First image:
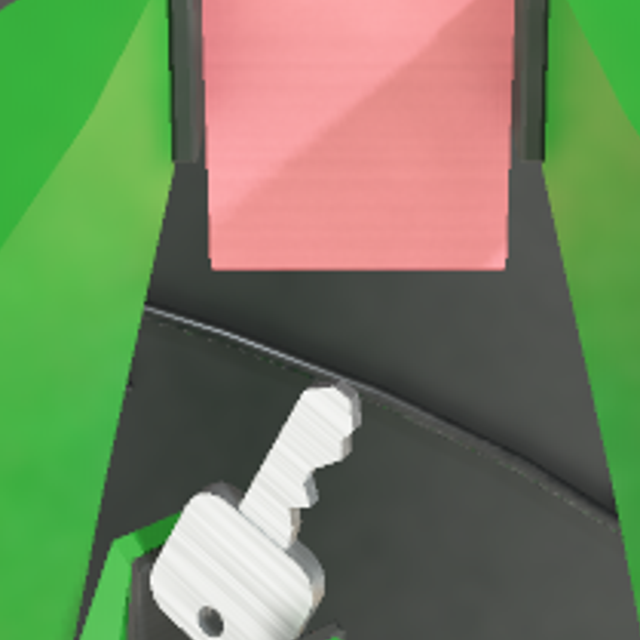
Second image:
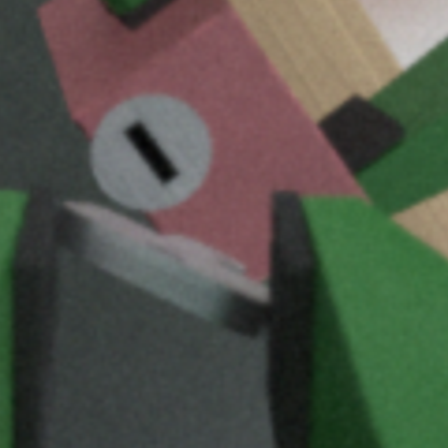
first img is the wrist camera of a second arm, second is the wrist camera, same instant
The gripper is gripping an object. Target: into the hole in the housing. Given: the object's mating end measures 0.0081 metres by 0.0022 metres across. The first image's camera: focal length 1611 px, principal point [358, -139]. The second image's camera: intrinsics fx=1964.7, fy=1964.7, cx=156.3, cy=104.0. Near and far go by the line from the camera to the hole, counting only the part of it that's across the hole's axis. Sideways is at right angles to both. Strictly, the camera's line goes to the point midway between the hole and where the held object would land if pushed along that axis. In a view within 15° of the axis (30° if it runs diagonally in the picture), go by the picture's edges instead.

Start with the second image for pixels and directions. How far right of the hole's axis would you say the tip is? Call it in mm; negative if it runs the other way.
2

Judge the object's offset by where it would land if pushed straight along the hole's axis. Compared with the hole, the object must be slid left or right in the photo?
Left

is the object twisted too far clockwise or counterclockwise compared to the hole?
counterclockwise

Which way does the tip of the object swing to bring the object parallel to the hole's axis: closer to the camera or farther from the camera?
Closer

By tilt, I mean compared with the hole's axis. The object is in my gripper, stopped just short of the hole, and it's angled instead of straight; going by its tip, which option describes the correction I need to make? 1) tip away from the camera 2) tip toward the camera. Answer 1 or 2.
2

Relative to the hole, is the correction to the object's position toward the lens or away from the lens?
Toward the lens

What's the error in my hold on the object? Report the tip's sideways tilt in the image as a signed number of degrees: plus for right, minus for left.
7°

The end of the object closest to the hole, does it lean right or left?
It leans right.

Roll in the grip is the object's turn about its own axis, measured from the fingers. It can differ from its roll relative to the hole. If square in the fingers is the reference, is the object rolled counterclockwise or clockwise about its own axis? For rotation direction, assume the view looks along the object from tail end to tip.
Clockwise
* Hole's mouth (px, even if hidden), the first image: [303, 184]
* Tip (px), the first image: [345, 389]
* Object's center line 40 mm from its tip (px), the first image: [211, 624]
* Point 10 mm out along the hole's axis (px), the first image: [304, 261]
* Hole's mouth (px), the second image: [151, 152]
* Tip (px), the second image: [214, 261]
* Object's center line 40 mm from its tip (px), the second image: [155, 270]
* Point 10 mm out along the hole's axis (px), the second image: [162, 179]
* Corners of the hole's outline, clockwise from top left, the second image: [122, 131], [139, 118], [180, 174], [162, 186]
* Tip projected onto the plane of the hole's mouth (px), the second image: [178, 181]
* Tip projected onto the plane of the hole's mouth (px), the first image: [345, 186]

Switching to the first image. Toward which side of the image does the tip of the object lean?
Right

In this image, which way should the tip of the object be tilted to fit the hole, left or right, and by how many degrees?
Left, 25 degrees
